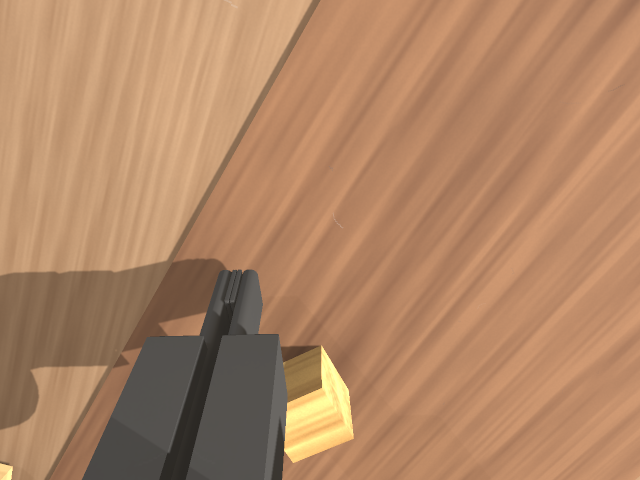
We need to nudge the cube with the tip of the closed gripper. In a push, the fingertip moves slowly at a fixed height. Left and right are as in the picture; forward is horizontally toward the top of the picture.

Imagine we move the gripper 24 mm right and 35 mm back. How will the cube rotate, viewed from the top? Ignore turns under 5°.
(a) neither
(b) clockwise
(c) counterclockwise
b

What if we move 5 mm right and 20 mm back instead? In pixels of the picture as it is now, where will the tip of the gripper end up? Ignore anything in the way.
(257, 335)
